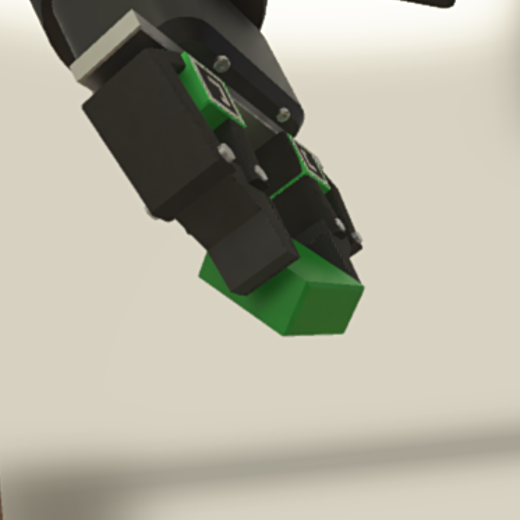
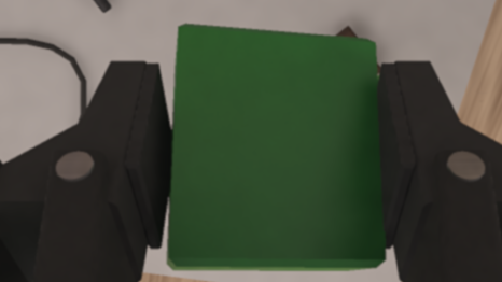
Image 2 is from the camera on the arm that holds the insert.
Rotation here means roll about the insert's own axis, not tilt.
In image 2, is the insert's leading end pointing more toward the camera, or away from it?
away
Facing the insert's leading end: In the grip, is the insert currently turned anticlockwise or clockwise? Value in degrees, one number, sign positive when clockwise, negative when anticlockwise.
-11
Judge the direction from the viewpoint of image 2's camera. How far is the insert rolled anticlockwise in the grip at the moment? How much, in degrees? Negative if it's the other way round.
-11
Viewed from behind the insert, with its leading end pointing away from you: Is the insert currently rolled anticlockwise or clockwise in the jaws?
clockwise
